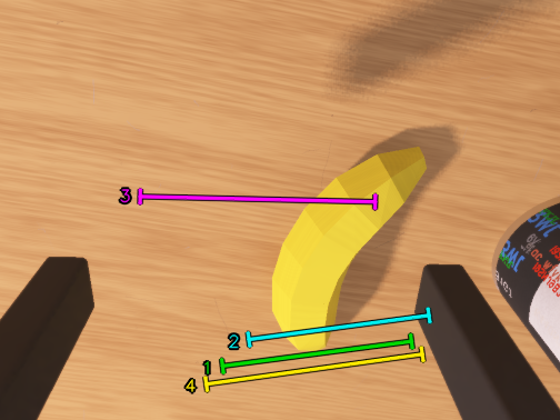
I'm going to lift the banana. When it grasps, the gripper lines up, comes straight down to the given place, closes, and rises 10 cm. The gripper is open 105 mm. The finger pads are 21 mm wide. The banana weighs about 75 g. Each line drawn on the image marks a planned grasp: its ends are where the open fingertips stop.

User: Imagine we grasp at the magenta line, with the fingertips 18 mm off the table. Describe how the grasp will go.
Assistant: A finger hits the banana on the way in.
